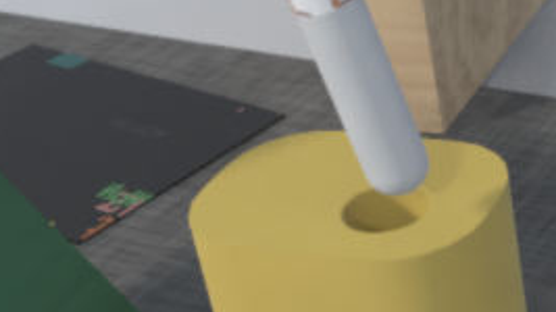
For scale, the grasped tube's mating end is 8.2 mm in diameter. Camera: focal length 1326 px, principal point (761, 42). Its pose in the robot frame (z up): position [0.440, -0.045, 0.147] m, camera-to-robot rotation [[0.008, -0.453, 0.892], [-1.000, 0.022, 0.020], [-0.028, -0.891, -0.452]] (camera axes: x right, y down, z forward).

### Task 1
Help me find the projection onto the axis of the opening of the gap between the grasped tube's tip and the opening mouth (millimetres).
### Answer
6.4
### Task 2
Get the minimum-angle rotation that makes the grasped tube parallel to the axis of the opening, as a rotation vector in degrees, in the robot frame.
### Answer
[11, 1, 0]
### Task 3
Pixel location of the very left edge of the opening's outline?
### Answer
(342, 215)
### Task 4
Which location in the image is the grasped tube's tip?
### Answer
(407, 189)
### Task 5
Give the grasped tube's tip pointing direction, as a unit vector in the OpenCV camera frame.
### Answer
[0.22, 0.87, 0.45]
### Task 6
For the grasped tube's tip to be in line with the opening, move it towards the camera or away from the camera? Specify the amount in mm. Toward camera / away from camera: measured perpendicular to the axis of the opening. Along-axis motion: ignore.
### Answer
7.0 mm away
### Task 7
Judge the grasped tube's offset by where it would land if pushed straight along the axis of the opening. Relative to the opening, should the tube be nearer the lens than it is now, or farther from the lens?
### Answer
Farther
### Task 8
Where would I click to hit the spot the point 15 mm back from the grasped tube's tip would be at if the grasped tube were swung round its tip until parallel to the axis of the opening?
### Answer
(389, 89)
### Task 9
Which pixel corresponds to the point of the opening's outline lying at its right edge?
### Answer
(430, 198)
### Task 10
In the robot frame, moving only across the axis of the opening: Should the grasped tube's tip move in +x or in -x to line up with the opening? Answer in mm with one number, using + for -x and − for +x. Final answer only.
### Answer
-5.6
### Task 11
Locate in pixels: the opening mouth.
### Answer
(386, 206)
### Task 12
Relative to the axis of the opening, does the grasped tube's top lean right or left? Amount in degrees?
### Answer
10.8 degrees left
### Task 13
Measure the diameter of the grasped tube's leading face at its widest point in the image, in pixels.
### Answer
30
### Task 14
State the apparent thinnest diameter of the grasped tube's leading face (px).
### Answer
13
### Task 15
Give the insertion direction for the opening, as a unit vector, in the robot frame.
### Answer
[0.00, 0.00, -1.00]
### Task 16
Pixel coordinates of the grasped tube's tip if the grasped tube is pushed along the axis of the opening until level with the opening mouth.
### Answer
(414, 229)
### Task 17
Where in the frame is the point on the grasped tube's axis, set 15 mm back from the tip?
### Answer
(366, 92)
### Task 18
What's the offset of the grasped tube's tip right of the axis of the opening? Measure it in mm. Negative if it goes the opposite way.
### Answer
3.0
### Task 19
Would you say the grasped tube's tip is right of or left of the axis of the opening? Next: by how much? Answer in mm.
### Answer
3.0 mm right
